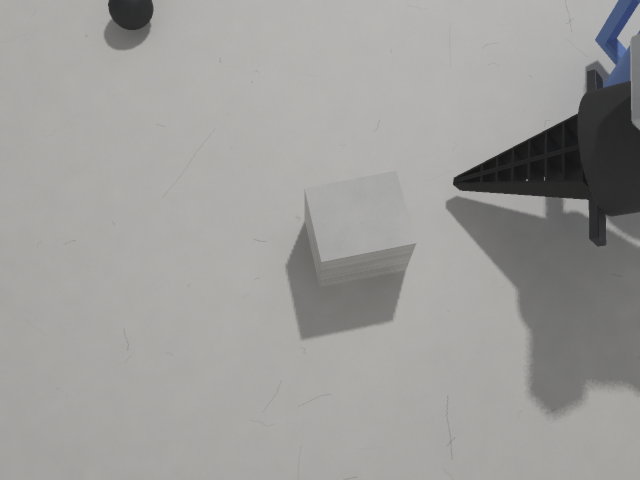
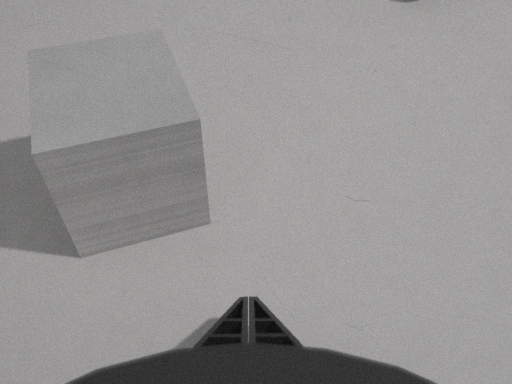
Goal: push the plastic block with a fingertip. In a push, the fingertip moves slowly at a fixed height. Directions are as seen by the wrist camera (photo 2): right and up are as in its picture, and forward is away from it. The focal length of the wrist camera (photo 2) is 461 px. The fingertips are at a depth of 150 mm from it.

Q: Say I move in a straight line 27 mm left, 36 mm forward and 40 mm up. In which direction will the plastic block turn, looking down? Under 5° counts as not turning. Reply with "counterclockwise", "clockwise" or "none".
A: counterclockwise
